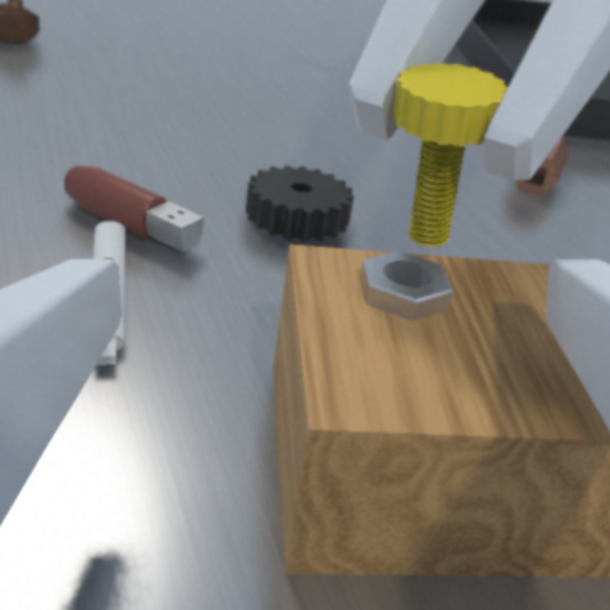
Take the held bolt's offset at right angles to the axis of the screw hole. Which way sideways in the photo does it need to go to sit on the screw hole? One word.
left

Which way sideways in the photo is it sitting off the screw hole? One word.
right

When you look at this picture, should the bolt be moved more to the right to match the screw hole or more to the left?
left

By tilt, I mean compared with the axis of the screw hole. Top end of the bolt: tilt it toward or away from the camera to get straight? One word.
away

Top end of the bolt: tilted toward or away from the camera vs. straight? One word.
toward

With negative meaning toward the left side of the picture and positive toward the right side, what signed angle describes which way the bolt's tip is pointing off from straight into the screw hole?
+3.1°

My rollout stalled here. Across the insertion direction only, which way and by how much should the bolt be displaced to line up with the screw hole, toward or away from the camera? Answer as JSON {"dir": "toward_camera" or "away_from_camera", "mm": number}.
{"dir": "toward_camera", "mm": 14.8}
